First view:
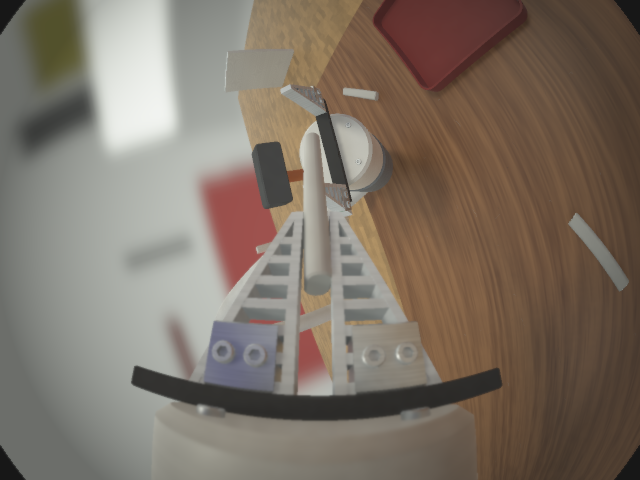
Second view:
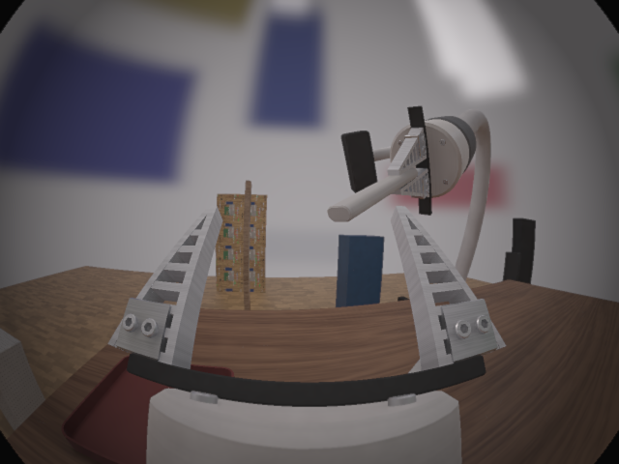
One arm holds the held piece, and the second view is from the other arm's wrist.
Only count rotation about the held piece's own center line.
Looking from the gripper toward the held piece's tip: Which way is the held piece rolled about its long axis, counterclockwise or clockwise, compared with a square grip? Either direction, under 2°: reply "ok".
Clockwise

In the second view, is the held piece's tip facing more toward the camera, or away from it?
Toward

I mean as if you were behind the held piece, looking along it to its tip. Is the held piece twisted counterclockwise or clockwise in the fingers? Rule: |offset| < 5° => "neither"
Clockwise

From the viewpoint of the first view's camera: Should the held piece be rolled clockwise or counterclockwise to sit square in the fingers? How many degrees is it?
8° counterclockwise

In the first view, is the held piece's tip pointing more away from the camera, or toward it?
Away
